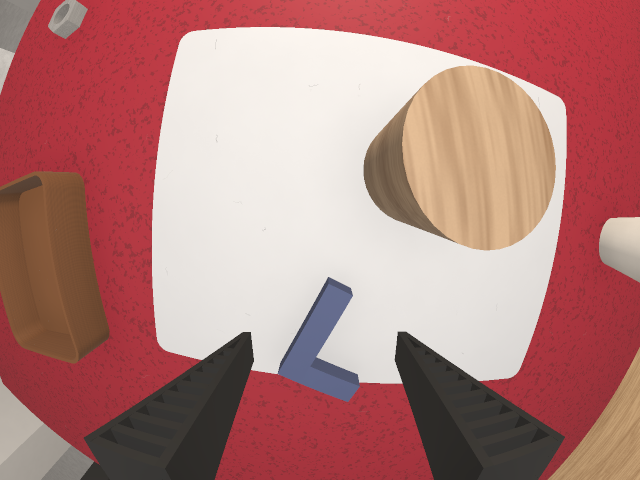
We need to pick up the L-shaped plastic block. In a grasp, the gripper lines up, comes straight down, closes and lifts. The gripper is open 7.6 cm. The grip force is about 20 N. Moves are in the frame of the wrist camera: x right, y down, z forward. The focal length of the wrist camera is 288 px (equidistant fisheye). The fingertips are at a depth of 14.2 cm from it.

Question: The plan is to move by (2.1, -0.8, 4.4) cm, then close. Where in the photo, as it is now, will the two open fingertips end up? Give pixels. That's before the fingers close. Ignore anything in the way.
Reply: (297, 312) and (409, 310)

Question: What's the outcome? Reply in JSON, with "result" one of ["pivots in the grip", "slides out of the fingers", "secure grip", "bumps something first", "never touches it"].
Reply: {"result": "secure grip"}
